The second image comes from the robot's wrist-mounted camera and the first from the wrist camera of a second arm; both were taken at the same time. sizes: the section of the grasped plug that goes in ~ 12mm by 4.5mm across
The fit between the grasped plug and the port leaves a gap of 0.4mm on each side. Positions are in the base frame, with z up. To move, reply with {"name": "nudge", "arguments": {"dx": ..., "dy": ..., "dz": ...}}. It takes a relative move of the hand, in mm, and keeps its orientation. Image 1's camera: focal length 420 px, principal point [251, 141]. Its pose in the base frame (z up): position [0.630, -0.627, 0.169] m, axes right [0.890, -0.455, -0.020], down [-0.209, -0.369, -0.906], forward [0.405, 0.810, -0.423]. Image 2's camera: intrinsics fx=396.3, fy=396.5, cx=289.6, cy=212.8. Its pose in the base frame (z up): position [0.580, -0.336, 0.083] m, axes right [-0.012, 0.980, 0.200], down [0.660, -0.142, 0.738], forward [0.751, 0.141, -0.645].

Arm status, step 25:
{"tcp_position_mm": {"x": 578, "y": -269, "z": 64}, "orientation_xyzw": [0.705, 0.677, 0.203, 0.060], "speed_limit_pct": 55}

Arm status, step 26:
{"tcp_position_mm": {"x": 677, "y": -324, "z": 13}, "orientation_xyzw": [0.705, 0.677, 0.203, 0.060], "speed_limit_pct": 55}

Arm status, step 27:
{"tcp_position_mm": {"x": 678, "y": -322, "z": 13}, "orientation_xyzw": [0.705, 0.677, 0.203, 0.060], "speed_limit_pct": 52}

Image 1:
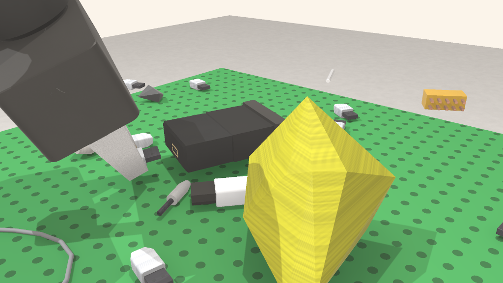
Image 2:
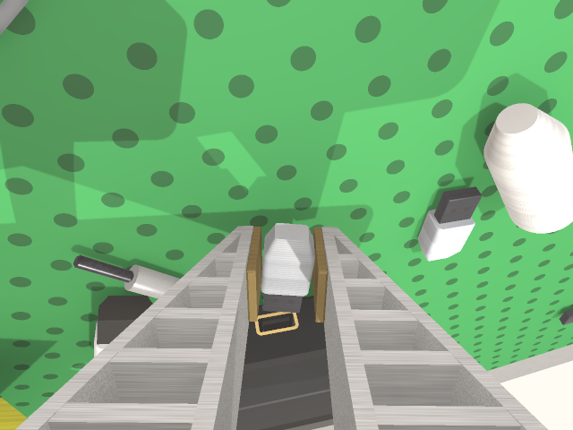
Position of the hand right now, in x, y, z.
{"x": 678, "y": -322, "z": 13}
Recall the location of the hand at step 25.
{"x": 578, "y": -269, "z": 64}
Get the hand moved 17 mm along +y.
{"name": "nudge", "arguments": {"dx": 0, "dy": 17, "dz": 0}}
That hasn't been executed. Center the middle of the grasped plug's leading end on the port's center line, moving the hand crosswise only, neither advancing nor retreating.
{"name": "nudge", "arguments": {"dx": 0, "dy": -2, "dz": -1}}
